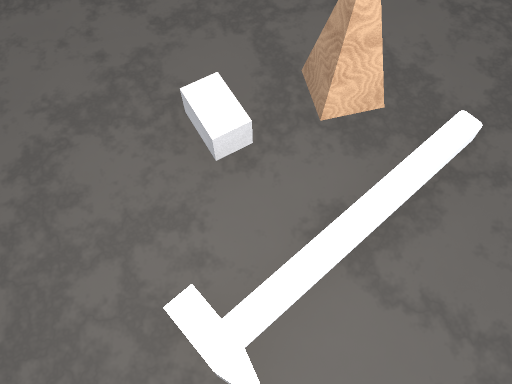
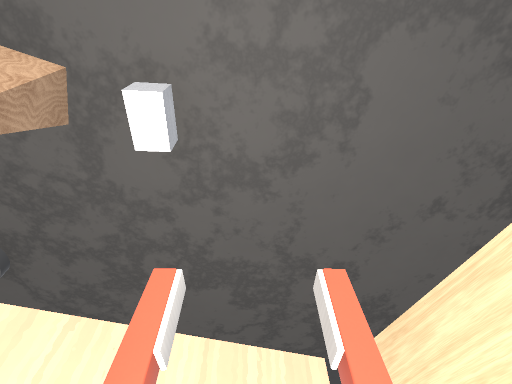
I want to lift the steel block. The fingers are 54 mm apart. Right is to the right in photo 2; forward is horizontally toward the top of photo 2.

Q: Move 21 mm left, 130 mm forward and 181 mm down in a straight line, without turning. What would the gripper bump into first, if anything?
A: The hammer
